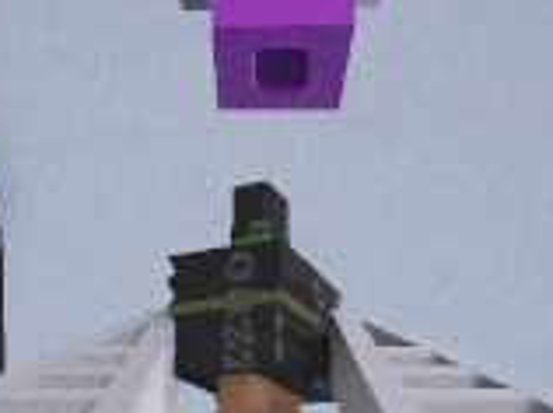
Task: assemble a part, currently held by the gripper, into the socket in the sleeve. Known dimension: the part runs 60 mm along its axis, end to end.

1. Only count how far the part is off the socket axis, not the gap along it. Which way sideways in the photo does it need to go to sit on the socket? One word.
right
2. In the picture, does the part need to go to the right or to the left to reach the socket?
It needs to go to the right.
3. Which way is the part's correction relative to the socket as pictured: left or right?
Right
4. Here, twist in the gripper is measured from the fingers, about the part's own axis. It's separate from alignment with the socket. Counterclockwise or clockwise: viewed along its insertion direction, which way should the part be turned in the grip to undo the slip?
It should be turned clockwise in the grip.
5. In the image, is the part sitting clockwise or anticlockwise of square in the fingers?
anticlockwise
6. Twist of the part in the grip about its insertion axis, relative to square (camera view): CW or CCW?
CCW
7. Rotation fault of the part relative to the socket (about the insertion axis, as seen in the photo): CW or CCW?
CCW
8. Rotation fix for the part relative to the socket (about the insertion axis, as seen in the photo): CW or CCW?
CW
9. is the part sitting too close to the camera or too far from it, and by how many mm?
too far from the camera, 6.8 mm
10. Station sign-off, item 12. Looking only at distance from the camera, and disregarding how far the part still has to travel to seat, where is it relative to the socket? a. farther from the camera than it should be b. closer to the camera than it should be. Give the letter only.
a
